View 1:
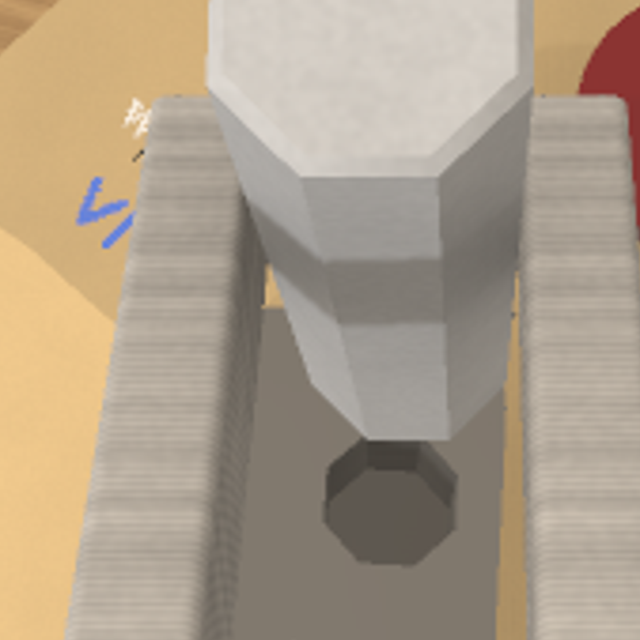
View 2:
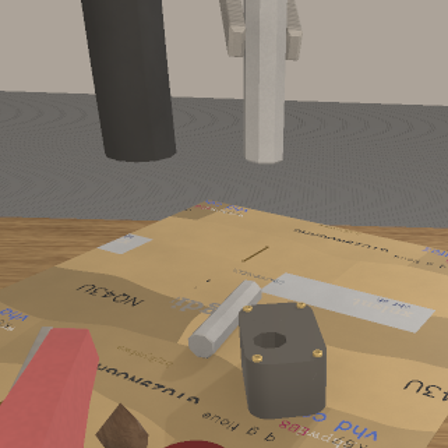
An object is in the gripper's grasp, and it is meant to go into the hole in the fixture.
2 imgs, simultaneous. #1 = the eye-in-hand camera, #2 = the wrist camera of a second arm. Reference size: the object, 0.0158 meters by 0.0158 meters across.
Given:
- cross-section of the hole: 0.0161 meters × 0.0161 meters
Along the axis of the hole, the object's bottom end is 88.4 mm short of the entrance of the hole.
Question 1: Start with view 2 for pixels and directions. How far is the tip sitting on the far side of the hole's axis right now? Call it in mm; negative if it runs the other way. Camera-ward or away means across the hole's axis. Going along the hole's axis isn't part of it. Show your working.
Tip at (263, 159), hole at (269, 340)
Gap along the axis ≈ 88.4 mm
Pushed straight in, it lands at (269, 338)
Its miss has a component of 1.5 px further from the camera
Scale that way ≈ 0.98 px/mm
Offset = 1.5 / 0.98 = 1.5 mm
Final answer: 1.5

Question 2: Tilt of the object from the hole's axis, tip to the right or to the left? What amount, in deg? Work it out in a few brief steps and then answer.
Tip at (263, 159)
50 mm back along its center line: (264, 29)
If it were straight, that would be at (258, 28)
The difference has a component of 6.4 px to the right
At about 2.58 px/mm, that's 6.4 / 2.58 = 2.5 mm
Its top leans asin(2.5 / 50) = 3° that way, so its tip points to the left
Final answer: 3° left

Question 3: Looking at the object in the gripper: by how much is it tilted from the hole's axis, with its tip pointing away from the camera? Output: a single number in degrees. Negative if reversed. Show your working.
If it were straight, the object would be seen about 75° from end-on
It's seen about 77° from end-on
Its top leans 77 - 75 = 2° further from the camera, so its tip points nearer to the camera
Final answer: -2
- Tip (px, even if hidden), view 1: (409, 348)
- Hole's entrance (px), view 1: (391, 498)
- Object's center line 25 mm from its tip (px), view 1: (400, 273)
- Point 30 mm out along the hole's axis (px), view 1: (396, 455)
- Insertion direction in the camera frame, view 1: [-0.05, 0.30, 0.95]
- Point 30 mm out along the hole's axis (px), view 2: (267, 285)
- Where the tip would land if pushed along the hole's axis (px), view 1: (389, 510)

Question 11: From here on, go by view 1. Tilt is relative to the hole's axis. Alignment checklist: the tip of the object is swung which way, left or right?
right

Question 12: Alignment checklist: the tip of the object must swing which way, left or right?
left

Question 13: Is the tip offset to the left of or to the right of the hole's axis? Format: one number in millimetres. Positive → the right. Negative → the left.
-0.1
